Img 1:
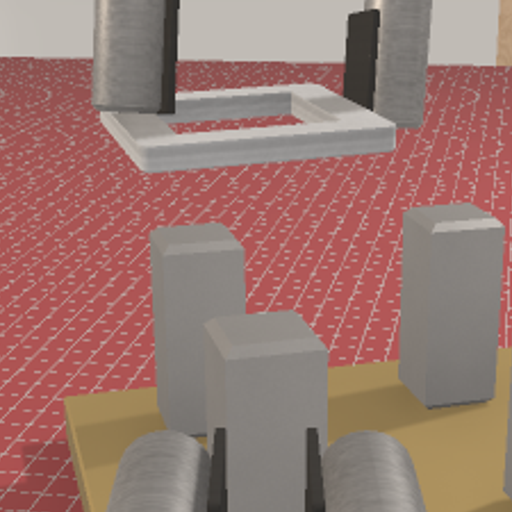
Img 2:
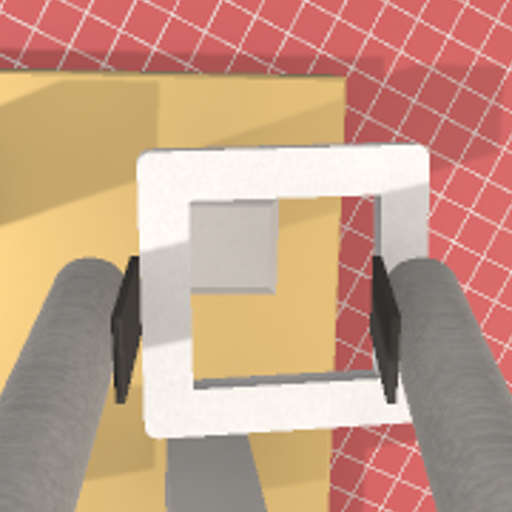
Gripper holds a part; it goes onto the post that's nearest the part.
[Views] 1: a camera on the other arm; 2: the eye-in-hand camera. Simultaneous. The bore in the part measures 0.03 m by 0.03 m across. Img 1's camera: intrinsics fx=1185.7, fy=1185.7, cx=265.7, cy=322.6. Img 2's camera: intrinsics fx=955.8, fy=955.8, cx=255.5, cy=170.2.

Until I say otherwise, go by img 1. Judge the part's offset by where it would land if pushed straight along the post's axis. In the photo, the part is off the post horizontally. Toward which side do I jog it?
The right side
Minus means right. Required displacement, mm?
-4.2 mm
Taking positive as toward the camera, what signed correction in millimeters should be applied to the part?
-4.5 mm
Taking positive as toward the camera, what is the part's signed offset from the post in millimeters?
+4.5 mm
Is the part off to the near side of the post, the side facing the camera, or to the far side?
near
